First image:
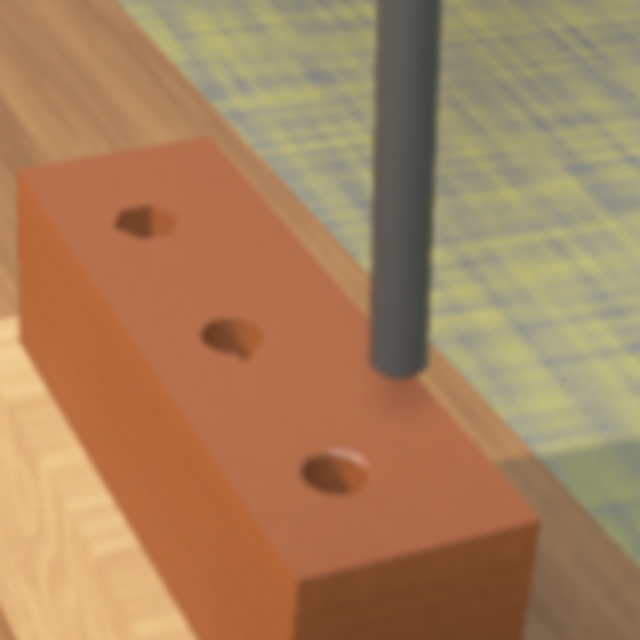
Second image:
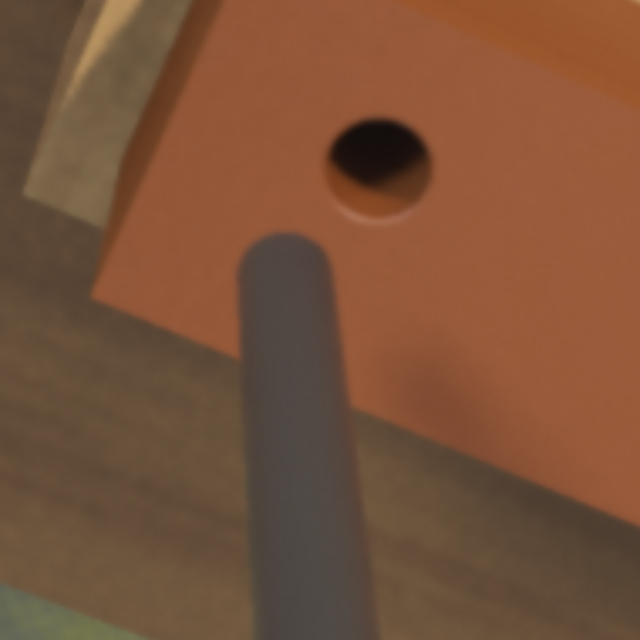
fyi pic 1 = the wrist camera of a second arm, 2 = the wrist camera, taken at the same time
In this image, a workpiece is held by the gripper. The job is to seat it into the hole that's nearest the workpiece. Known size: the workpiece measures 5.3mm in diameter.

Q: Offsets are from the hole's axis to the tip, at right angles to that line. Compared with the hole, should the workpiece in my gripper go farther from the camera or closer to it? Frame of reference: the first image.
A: It should go farther from the camera.
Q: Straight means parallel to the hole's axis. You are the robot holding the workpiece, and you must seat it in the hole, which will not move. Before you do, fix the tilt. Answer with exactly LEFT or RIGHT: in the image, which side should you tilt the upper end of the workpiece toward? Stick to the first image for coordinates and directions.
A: RIGHT
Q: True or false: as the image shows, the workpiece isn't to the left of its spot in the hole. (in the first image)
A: True
